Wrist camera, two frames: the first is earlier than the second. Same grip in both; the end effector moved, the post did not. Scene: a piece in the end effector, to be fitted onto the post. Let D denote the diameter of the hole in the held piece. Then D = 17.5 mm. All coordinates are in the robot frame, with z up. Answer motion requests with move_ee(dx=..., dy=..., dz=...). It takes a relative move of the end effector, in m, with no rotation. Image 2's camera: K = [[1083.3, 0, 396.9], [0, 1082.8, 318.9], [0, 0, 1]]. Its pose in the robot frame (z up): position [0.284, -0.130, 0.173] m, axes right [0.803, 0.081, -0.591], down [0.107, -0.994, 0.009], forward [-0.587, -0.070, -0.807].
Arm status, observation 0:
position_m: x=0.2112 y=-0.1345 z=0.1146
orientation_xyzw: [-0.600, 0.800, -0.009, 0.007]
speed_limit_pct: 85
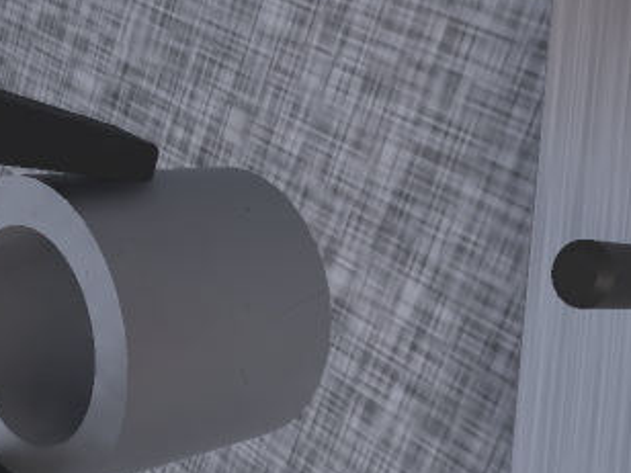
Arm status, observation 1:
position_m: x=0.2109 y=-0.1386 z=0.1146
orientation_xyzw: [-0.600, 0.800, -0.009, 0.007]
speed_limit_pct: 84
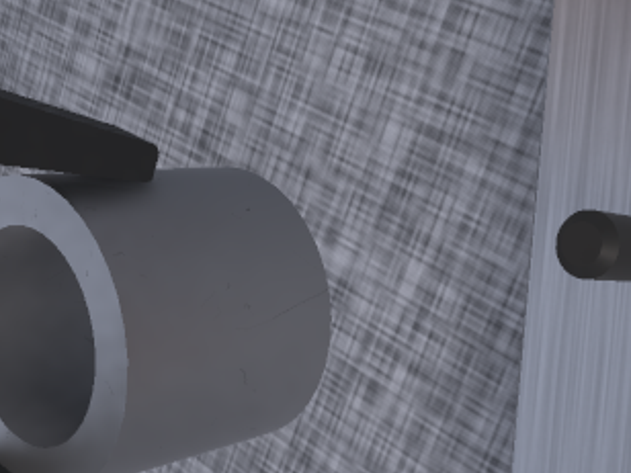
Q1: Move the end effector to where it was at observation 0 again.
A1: move_ee(dx=0.0003, dy=0.0041, dz=0.0000)

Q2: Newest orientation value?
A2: [-0.600, 0.800, -0.009, 0.007]

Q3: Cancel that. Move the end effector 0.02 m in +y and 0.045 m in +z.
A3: move_ee(dx=0.0000, dy=0.0200, dz=0.0450)
